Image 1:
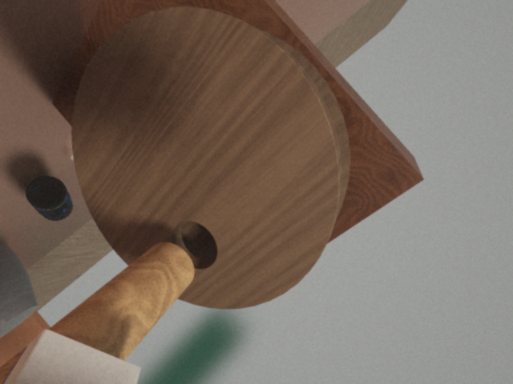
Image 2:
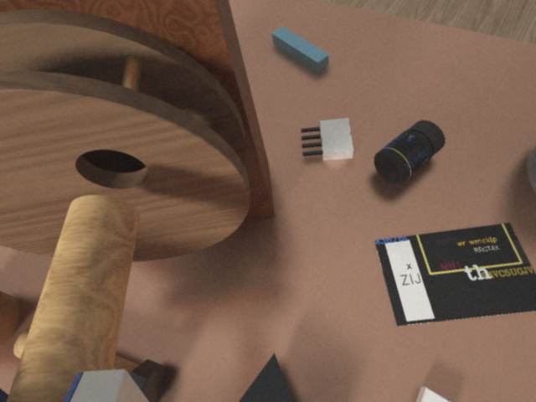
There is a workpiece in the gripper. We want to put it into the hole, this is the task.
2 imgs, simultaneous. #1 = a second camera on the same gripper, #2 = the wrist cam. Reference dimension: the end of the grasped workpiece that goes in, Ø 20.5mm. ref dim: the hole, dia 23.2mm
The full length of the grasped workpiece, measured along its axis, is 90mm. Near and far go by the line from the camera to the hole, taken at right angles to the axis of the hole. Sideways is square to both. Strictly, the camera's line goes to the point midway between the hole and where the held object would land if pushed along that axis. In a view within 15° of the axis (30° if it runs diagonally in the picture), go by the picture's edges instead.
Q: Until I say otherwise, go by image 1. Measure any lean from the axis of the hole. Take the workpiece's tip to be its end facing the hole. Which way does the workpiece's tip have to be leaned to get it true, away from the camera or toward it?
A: Toward
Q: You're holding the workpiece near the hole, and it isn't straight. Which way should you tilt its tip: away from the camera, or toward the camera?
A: toward
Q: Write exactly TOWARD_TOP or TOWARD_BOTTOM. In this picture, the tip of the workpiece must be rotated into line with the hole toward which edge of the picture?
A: TOWARD_BOTTOM
